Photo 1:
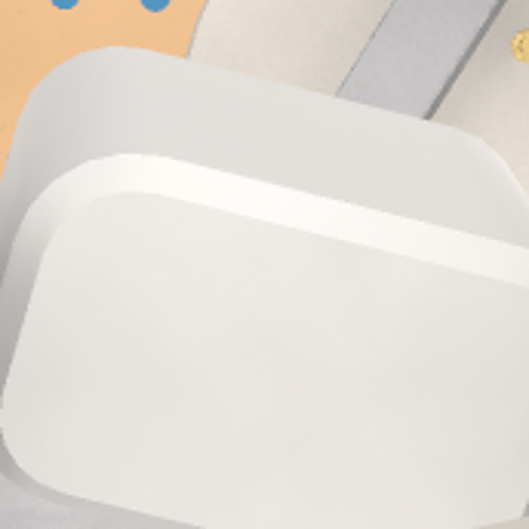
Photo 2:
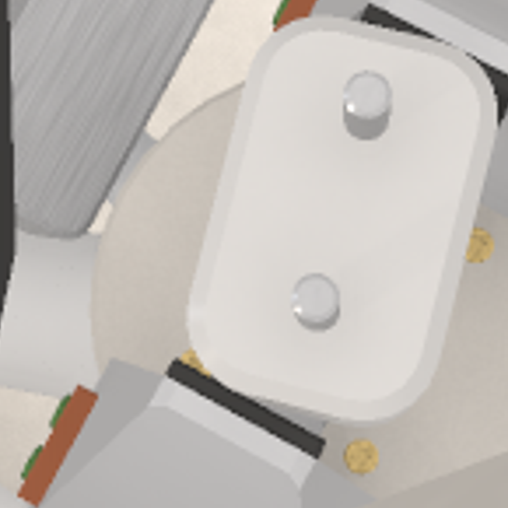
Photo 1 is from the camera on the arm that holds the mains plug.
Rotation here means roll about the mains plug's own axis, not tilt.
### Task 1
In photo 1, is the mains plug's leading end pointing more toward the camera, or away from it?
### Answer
away
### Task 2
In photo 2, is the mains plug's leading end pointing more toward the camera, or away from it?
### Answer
toward
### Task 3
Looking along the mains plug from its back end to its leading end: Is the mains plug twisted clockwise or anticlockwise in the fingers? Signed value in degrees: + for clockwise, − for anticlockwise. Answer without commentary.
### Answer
14
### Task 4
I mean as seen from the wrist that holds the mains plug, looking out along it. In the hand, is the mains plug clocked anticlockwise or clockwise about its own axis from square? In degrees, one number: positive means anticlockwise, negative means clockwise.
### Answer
-14
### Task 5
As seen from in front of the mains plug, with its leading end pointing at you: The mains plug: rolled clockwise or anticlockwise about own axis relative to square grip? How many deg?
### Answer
anticlockwise, 14°
